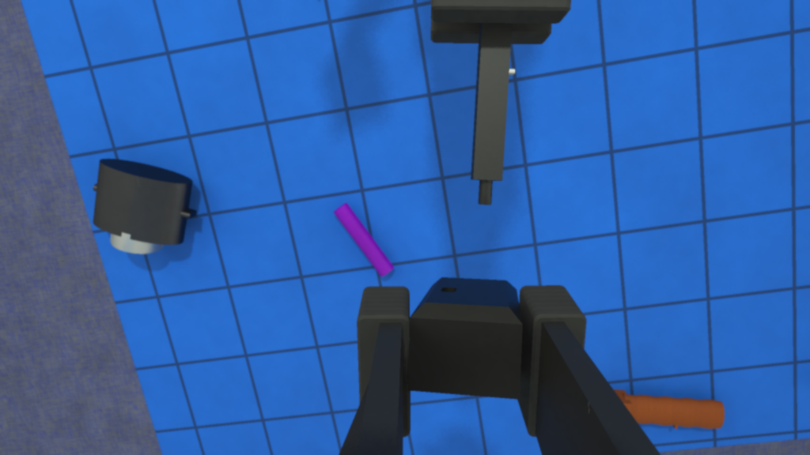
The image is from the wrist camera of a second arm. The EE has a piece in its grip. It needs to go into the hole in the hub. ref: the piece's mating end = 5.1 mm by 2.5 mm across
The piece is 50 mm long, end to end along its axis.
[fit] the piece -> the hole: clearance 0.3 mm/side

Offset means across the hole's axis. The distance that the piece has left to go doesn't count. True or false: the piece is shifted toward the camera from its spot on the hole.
False
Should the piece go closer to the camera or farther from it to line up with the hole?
Closer
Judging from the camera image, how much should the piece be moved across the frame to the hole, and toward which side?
7 mm toward the left
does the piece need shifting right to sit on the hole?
no
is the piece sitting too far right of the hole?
yes
